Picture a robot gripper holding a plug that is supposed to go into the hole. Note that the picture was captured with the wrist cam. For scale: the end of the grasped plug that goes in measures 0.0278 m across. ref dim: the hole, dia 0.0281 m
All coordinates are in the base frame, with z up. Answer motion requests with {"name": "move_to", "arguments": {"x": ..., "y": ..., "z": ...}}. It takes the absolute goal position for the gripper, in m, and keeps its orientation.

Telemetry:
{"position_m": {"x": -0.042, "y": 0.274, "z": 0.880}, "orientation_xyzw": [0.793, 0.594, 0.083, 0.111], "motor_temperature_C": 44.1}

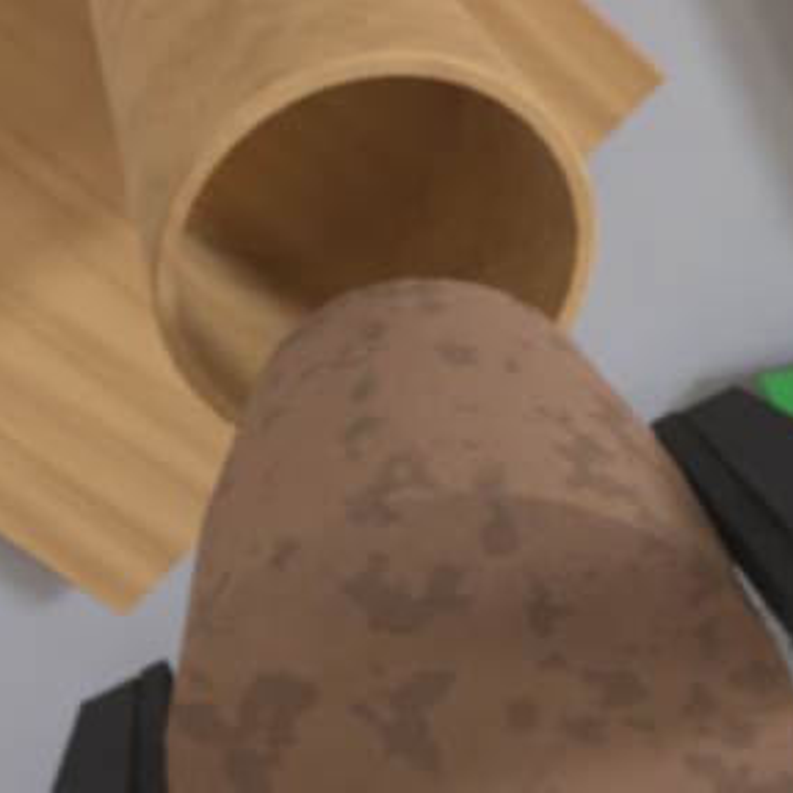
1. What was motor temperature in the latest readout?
44.1 C
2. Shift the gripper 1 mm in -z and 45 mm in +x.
{"name": "move_to", "arguments": {"x": 0.003, "y": 0.274, "z": 0.879}}
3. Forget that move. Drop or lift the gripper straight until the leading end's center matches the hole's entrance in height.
{"name": "move_to", "arguments": {"x": -0.042, "y": 0.274, "z": 0.870}}
